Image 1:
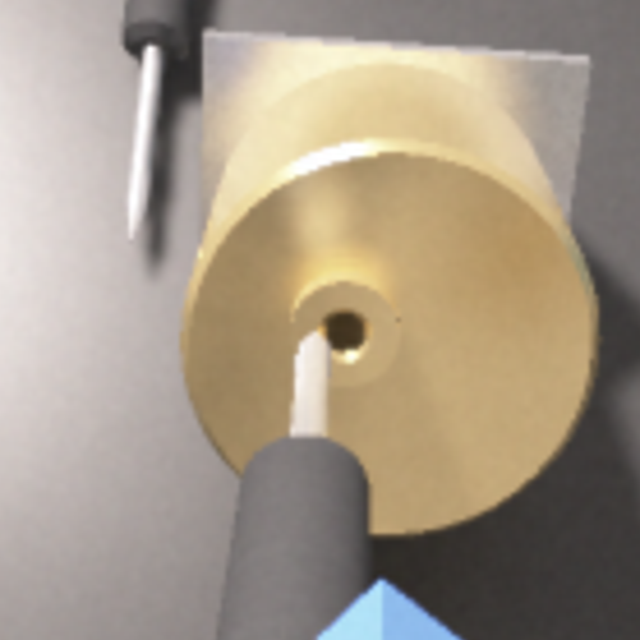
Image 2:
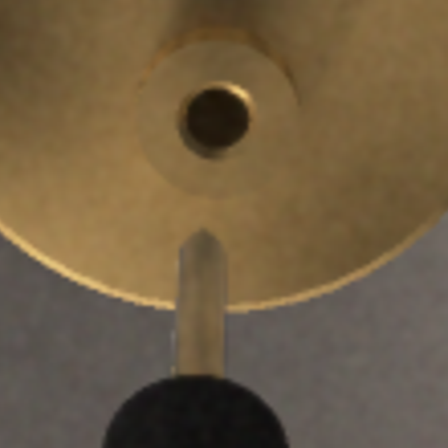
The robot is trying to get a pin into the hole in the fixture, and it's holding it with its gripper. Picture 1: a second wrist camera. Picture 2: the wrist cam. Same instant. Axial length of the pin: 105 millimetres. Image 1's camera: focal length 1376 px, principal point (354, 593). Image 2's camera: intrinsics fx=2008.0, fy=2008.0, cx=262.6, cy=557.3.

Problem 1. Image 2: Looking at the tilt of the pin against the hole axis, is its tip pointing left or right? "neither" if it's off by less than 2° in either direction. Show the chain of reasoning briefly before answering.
Tip at (203, 230)
30 mm back along its center line: (198, 383)
If it were straight, that would be at (192, 386)
The difference has a component of 5.5 px right
At about 13.66 px/mm, that's 5.5 / 13.66 = 0.4 mm
Its tail end leans asin(0.4 / 30) = 1° that way, so its tip points left
Final answer: neither

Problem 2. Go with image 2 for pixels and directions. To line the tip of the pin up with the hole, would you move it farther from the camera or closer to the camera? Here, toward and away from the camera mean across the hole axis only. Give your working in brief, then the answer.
Image 2: tip at (203, 230), hole at (217, 121)
Image 1: tip at (316, 333), hole at (344, 335)
Let g be the gap along the axis, d the offset away from image 2's camera, and s the offset to the right in image 2
s ≈ -0.7 mm
In image 2 it looks 9.2 mm out along the axis: 0.33 g + 0.94 d + 0.01 s = 9.2
In image 1 it looks -0.2 mm out along the axis: 0.35 g - 0.66 d + 0.66 s = -0.2
Solving: g = 11.6 mm, d = 5.7 mm
Final answer: Closer

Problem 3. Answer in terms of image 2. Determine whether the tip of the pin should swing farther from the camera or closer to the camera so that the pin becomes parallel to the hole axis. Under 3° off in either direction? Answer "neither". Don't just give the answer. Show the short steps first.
Tip at (203, 230)
30 mm back along its center line: (198, 383)
If it were straight, that would be at (192, 386)
The difference has a component of 3.6 px closer to the camera
At about 12.25 px/mm, that's 3.6 / 12.25 = 0.3 mm
Its tail end leans asin(0.3 / 30) = 1° that way, so its tip points farther from the camera
Final answer: neither

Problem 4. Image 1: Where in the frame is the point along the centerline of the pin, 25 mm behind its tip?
(310, 419)

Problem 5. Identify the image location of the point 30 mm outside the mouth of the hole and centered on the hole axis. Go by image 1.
(343, 430)

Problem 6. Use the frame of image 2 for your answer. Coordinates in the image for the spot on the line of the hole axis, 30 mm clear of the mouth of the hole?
(210, 252)

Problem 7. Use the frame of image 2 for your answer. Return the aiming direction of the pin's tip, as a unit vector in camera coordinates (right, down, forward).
[-0.01, -0.51, 0.86]

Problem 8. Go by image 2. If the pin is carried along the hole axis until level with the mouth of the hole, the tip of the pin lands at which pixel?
(206, 181)

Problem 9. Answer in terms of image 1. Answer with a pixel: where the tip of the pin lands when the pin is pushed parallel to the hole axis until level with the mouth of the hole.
(318, 301)

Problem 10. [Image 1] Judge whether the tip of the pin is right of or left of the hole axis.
Left
